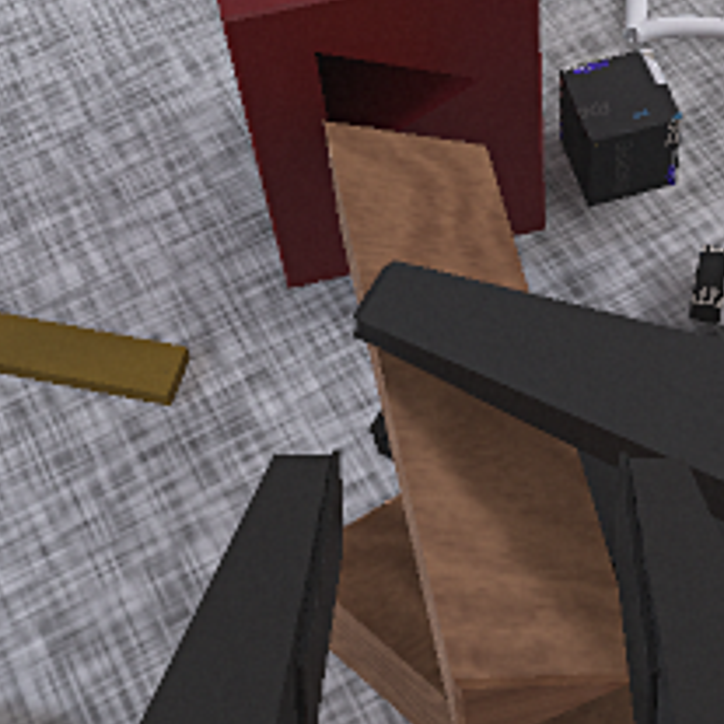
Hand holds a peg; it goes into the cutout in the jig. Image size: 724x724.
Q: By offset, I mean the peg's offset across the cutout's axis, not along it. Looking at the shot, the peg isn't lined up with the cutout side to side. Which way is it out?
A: Left
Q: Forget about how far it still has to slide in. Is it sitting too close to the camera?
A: No
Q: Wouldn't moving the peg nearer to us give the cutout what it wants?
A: Yes
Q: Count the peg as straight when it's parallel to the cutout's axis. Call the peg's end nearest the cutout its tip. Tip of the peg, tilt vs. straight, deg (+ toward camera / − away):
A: 2°
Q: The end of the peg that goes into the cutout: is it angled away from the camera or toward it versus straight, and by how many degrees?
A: Toward the camera, 2°
